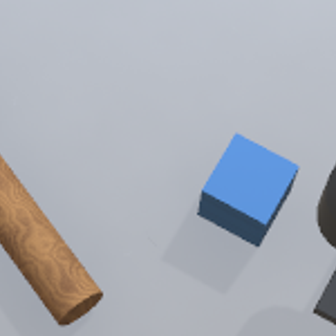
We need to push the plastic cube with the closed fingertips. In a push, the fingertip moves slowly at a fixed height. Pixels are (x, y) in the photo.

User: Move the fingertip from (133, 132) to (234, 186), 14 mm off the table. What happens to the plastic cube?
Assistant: It slides along with almost no turn.
